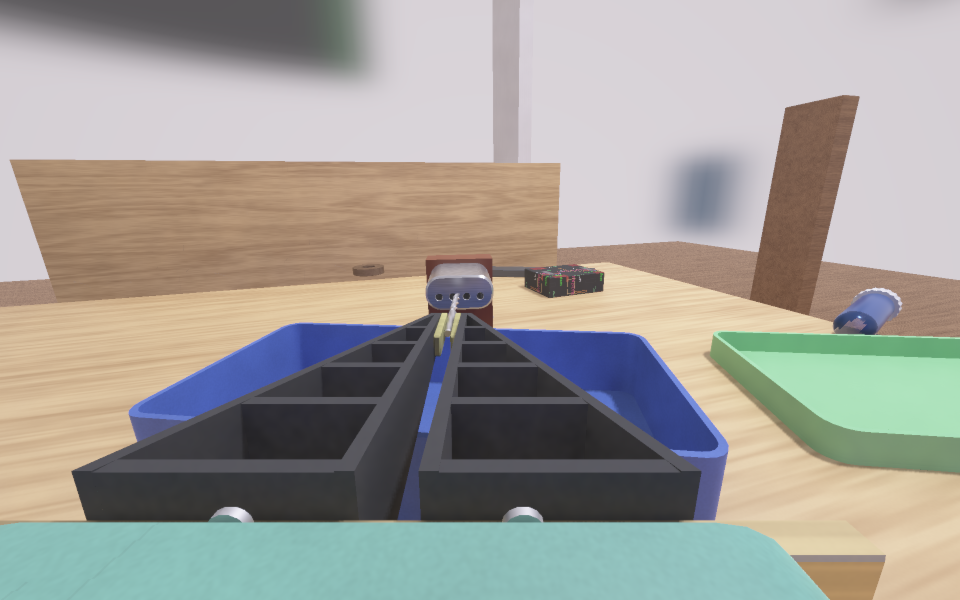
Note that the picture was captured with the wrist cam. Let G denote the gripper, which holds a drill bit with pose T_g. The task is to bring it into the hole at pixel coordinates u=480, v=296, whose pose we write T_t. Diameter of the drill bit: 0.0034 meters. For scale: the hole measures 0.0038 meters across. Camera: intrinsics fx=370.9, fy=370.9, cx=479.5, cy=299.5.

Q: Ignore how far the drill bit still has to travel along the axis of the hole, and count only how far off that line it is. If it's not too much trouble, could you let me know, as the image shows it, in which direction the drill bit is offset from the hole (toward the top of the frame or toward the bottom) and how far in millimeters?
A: Toward the top of the frame, 3 mm

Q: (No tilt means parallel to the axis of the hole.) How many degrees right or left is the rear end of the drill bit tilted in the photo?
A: 3° left.

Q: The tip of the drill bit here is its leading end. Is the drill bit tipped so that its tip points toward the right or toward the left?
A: Its tip points toward the right.

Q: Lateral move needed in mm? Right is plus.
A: 13 mm

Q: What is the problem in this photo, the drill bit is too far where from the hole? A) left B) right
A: A

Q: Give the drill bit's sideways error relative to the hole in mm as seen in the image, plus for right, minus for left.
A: -13 mm
